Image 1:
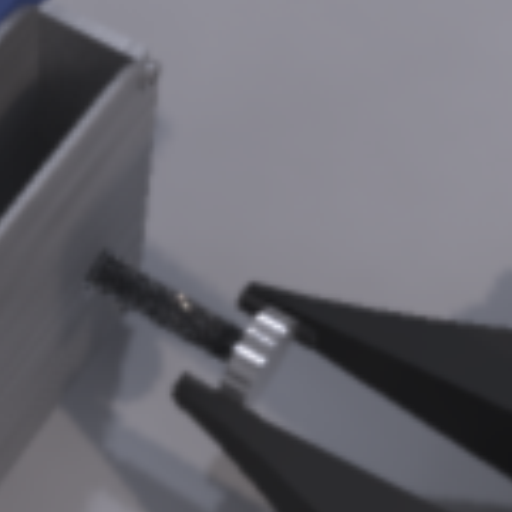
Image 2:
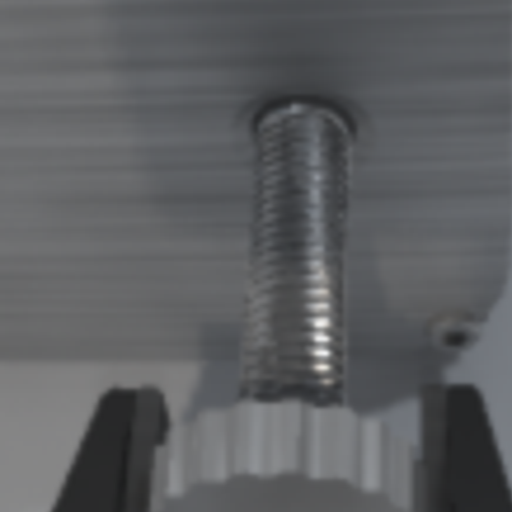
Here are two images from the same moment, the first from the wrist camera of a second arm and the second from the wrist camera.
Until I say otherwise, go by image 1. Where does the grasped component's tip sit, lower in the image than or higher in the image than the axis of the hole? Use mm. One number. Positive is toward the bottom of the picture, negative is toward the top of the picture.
-0.4
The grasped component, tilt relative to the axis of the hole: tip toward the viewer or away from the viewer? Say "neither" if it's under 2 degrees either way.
neither
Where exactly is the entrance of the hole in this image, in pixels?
[99, 271]
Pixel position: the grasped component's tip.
[100, 269]
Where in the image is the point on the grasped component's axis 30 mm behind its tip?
[236, 347]
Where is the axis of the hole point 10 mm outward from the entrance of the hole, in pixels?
[144, 296]
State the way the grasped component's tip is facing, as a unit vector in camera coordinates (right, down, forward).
[-0.82, -0.49, 0.28]
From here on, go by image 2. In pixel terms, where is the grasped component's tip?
[303, 134]
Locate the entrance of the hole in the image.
[303, 138]
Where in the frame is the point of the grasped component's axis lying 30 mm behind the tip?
[289, 450]
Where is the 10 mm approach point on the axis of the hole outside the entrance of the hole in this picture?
[300, 233]
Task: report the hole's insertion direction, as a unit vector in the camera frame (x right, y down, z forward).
[-0.06, -0.67, 0.74]
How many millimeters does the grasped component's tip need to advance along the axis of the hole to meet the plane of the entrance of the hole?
0.2 mm
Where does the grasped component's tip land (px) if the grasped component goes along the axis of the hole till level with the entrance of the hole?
[303, 132]
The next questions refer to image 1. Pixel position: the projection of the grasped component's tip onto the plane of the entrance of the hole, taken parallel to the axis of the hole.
[99, 269]
